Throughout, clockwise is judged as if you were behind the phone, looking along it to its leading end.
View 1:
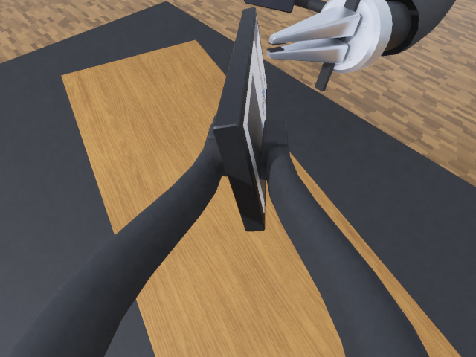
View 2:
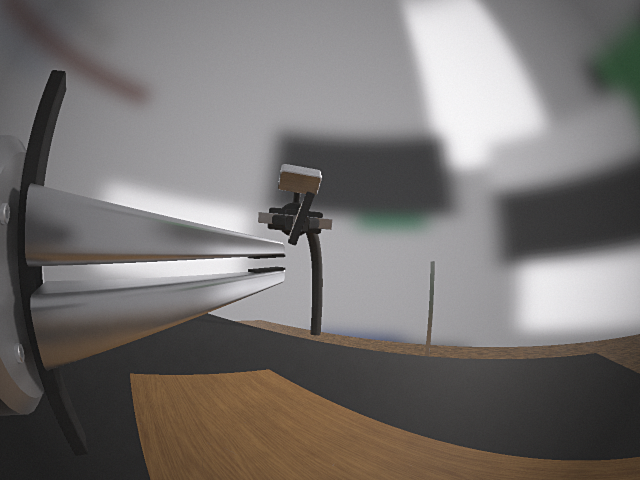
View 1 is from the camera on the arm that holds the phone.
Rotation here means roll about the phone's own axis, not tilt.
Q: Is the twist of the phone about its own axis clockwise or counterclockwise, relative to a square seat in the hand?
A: counterclockwise

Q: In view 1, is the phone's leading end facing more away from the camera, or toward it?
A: away
